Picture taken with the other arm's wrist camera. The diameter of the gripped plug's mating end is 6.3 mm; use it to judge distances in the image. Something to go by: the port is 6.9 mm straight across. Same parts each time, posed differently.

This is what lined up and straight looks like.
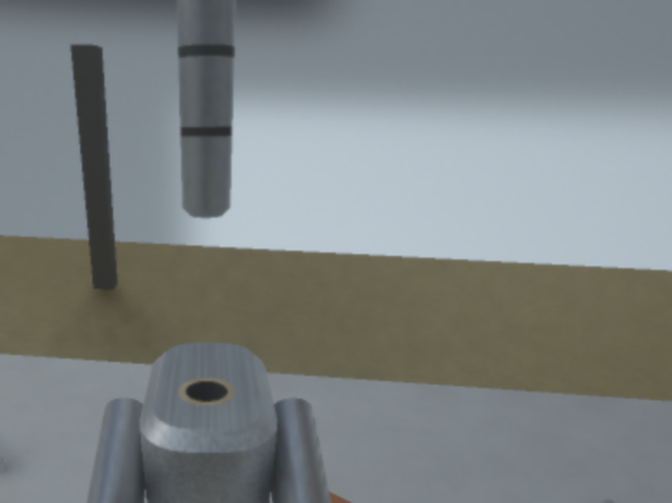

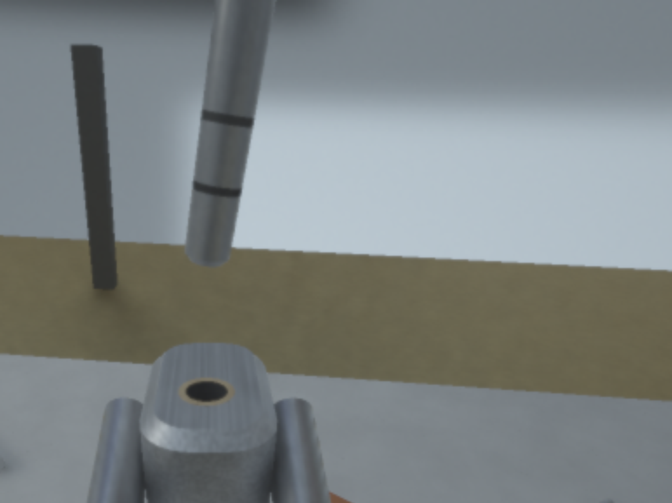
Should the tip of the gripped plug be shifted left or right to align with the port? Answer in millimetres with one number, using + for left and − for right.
0.0

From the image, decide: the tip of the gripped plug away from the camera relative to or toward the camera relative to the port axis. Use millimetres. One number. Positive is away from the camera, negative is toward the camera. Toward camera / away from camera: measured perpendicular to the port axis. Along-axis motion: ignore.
0.0

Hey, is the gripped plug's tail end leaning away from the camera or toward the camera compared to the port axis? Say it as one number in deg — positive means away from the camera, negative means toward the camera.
-2

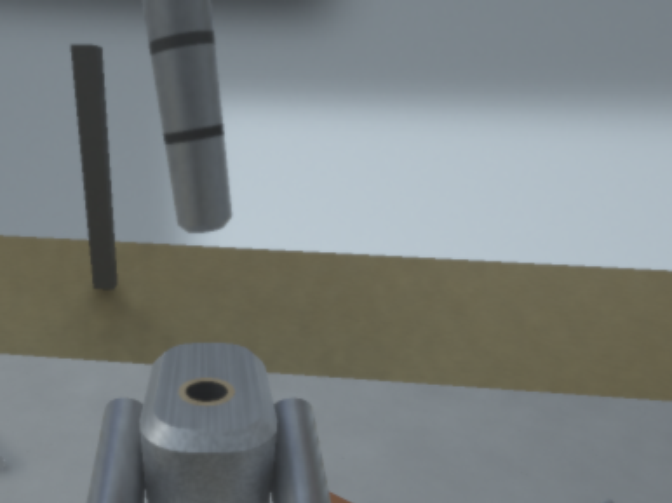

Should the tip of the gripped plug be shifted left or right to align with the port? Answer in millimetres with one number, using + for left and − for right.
-0.1

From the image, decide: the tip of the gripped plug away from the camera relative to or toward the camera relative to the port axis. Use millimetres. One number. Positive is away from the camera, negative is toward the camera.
-9.1

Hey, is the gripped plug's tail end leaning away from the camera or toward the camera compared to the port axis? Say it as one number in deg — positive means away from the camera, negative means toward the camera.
0

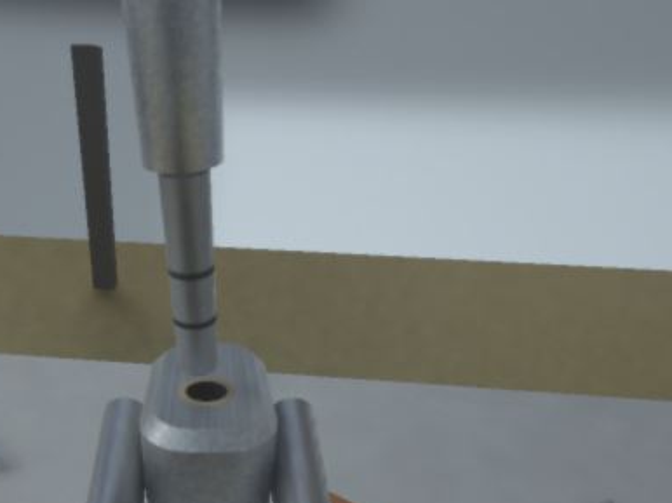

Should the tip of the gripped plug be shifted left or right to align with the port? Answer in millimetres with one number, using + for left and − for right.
-1.2

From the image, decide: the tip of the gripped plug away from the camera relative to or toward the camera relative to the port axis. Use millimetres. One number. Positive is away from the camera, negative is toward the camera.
+1.0

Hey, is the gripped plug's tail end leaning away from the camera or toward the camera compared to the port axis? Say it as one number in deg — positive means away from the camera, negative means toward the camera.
-10

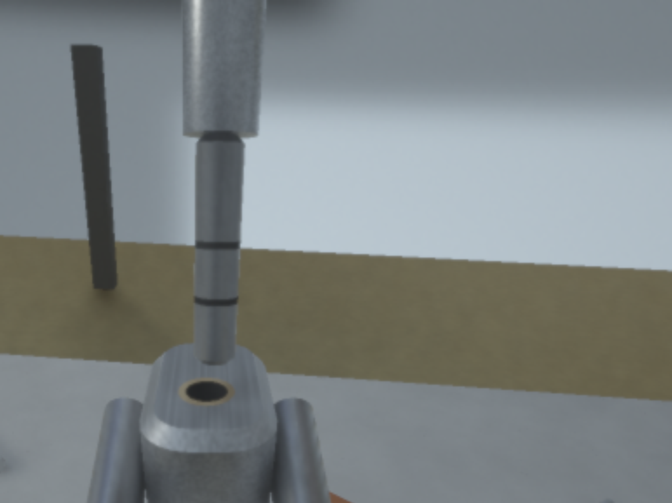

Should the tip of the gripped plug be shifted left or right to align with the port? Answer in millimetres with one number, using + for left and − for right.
+1.2

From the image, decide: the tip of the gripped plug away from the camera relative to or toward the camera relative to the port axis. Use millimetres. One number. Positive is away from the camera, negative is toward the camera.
-1.0

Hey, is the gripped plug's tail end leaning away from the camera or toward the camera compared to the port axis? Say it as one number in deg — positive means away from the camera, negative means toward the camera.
+7

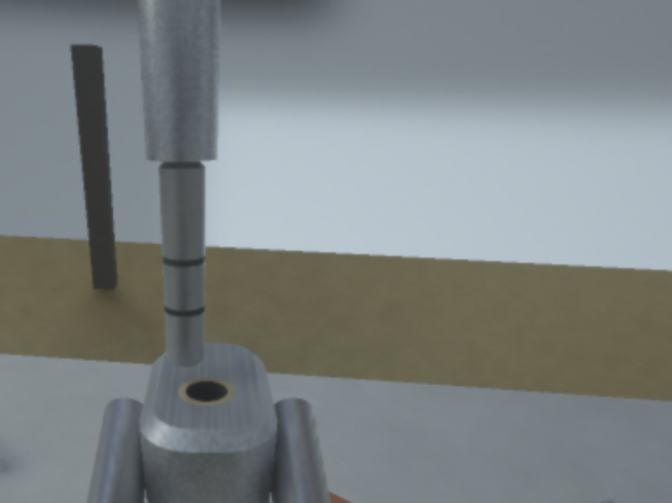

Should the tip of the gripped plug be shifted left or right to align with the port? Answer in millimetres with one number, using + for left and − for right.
-3.4

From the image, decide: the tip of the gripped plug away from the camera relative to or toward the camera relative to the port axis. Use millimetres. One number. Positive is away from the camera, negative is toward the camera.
+5.1

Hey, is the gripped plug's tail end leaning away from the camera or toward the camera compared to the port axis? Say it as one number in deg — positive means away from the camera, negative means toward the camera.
0

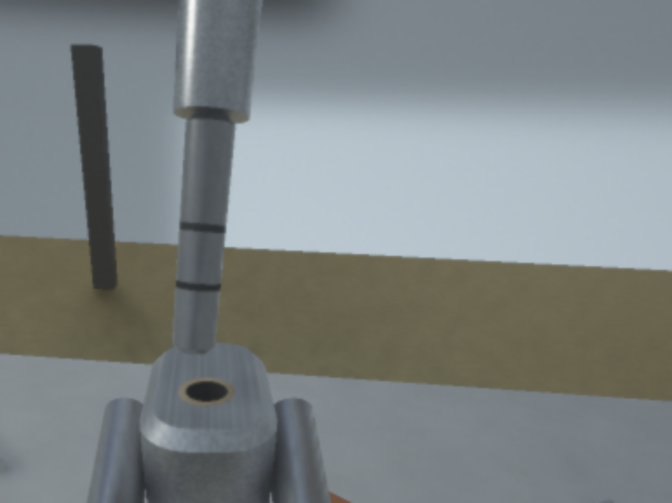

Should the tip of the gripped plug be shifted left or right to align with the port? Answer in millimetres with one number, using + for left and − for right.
-2.0

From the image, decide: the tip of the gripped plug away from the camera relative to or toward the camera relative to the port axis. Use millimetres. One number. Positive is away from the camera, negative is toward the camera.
-2.6

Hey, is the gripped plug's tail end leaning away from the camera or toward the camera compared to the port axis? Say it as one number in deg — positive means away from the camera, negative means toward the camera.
+11
